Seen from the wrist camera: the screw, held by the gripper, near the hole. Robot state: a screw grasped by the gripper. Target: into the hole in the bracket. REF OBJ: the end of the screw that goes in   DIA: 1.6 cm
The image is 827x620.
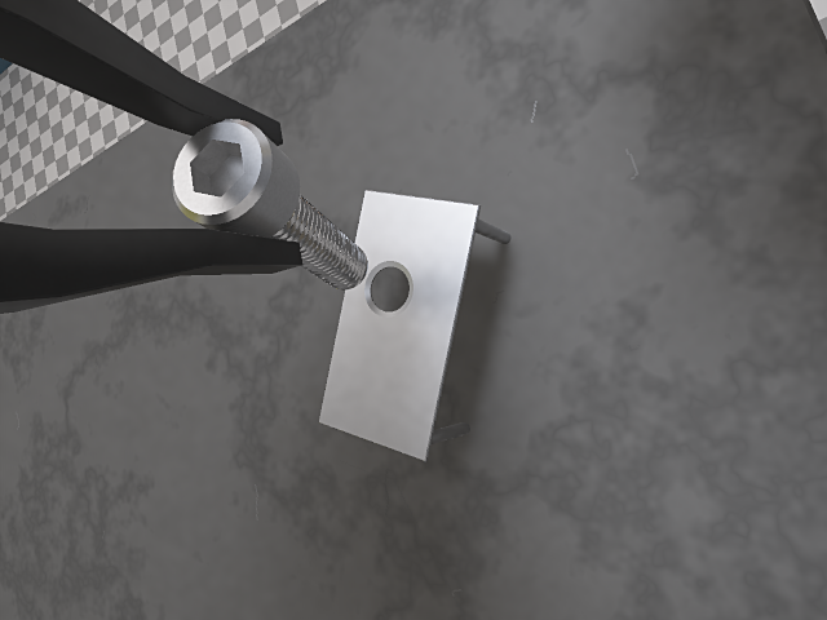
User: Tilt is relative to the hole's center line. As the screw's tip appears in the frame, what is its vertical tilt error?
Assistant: Tip tilted down
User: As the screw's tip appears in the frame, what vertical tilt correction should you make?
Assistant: Tip tilted up
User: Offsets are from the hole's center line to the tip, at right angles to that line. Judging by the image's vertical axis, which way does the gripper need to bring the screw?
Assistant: Down
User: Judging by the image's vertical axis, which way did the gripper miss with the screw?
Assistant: Up
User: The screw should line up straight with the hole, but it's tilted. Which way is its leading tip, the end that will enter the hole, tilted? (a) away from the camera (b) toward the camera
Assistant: a
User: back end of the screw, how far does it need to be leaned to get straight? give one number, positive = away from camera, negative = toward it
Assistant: +10°
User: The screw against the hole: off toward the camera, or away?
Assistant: away
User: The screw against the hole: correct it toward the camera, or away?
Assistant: toward the camera
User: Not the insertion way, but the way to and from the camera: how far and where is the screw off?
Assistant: 2.3 mm too far from the camera
